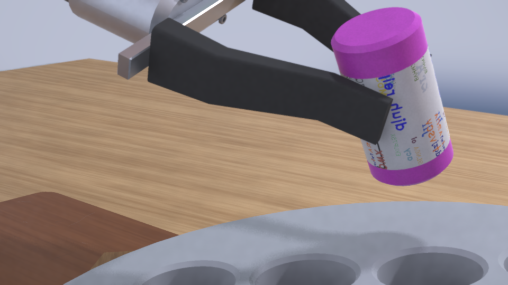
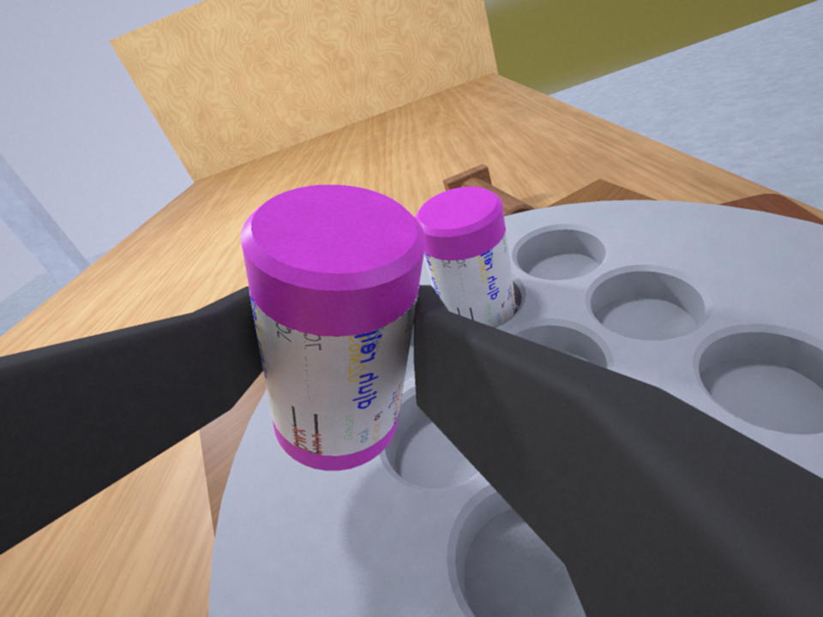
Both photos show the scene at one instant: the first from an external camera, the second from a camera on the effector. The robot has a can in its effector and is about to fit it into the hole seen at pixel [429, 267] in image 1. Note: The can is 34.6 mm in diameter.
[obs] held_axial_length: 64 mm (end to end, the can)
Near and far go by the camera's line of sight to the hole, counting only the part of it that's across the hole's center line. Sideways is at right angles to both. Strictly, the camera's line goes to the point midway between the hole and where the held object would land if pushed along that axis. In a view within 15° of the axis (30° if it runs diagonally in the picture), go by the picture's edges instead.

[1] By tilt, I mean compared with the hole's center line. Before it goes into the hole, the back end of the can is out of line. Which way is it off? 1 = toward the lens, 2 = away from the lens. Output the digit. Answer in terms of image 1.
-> 1

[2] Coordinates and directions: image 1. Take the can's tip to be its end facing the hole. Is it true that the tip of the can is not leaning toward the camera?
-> Yes

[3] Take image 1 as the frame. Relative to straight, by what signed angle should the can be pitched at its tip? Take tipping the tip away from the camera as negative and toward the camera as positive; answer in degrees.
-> +18°

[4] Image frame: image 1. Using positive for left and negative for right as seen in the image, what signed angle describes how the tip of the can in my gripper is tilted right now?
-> -9°

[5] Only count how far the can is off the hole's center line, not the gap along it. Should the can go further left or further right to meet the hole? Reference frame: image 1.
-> right

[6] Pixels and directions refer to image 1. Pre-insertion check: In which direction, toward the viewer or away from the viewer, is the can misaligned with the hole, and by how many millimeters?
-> Away from the viewer, 26.7 mm

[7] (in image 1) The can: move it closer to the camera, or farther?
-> Closer
